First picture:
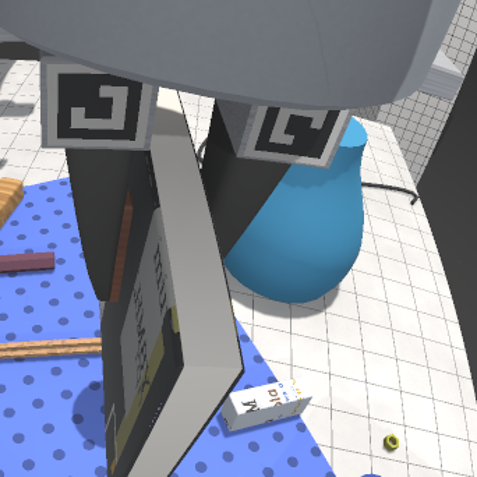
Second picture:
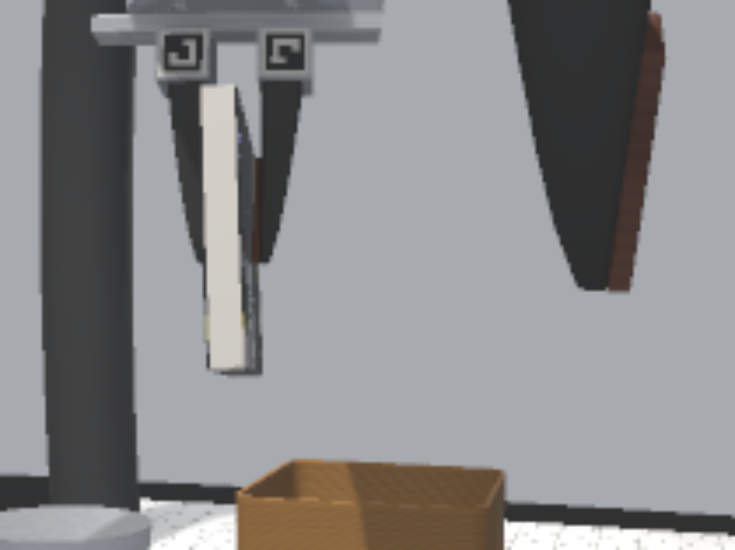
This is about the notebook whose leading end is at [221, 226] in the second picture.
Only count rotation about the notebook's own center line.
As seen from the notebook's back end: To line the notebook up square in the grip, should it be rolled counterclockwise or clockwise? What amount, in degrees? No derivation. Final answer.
2 deg counterclockwise
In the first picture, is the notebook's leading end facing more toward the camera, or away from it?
Away
